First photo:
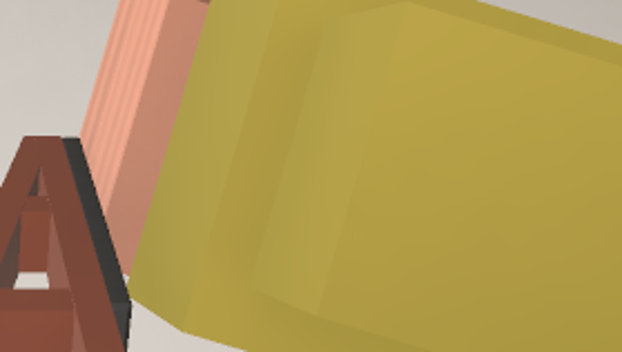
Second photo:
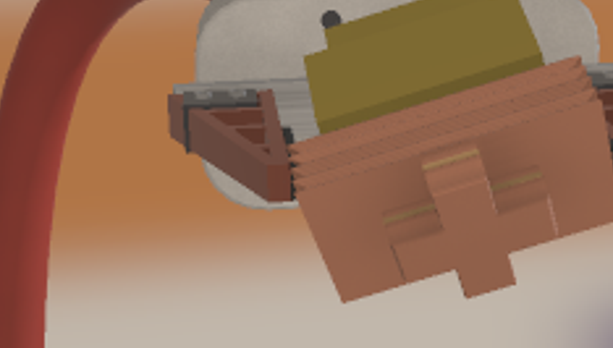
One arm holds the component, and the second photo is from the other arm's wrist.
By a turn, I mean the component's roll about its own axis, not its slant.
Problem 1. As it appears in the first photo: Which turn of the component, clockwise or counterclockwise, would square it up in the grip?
Counterclockwise

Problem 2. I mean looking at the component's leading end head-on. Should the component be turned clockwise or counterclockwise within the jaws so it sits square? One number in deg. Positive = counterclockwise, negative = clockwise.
-17

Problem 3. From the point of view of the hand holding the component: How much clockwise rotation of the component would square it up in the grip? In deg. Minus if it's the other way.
-17

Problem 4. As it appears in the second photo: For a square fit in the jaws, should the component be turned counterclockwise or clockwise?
Clockwise
